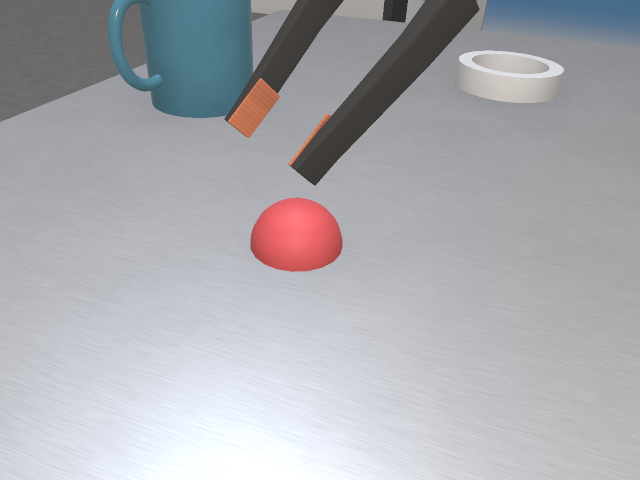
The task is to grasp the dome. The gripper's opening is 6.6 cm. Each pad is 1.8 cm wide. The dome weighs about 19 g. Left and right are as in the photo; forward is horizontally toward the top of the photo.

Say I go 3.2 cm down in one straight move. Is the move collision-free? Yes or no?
No
